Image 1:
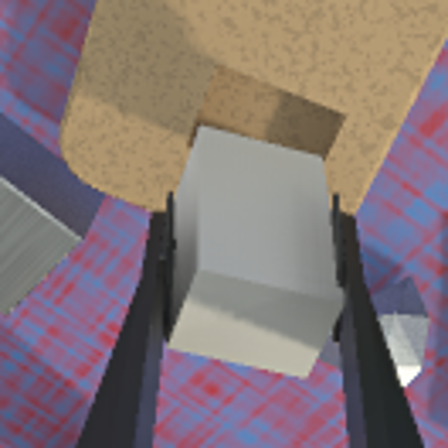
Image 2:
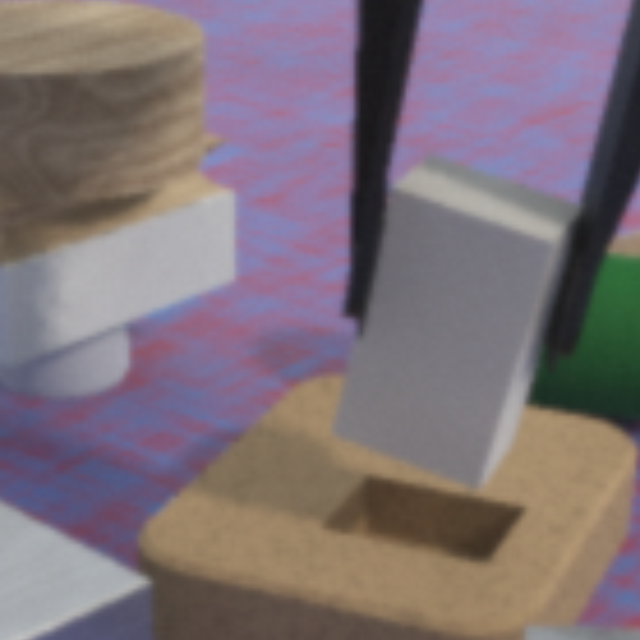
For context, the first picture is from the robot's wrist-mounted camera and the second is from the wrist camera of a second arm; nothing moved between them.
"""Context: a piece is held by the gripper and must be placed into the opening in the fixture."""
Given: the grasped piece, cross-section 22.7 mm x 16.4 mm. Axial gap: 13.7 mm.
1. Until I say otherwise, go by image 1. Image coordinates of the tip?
(247, 177)
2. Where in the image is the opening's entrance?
(264, 131)
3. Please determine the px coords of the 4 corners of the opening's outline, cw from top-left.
(217, 63), (347, 115), (308, 195), (185, 147)
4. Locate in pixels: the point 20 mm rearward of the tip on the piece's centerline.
(250, 249)
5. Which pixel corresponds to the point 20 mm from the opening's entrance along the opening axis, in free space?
(247, 188)
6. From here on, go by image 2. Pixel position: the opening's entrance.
(424, 517)
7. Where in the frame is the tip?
(422, 439)
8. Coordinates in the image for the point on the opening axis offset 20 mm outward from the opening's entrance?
(432, 394)
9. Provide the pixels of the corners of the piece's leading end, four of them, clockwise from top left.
(369, 392), (511, 445), (478, 490), (330, 434)
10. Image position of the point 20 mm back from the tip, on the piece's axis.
(456, 316)
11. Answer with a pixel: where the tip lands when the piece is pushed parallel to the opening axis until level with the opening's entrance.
(417, 523)
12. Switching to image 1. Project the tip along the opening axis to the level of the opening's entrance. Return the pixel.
(258, 140)
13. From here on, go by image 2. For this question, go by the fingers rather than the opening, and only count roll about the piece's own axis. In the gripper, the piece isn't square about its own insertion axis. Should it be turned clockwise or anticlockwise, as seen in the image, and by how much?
anticlockwise, 18°
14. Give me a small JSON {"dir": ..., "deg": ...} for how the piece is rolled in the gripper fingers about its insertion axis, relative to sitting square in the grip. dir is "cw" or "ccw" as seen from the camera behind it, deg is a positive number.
{"dir": "cw", "deg": 18}
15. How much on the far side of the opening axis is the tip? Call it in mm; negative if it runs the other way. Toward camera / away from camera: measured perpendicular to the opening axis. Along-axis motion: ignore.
-2.0
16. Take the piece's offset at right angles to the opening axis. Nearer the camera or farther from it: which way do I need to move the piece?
Farther from it.
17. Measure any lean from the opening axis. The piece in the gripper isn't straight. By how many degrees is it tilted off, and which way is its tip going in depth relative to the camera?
3°, tip away from the camera
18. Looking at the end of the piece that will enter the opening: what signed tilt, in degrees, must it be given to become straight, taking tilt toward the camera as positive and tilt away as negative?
3°
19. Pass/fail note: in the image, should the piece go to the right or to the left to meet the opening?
To the right
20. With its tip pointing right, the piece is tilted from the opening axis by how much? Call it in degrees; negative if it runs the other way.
-11
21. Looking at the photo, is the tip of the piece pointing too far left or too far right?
It's pointing too far left.
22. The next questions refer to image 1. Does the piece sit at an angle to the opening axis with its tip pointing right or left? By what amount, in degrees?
11° left
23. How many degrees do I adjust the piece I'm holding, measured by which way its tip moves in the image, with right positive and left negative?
11°
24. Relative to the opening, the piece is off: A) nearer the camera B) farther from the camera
B
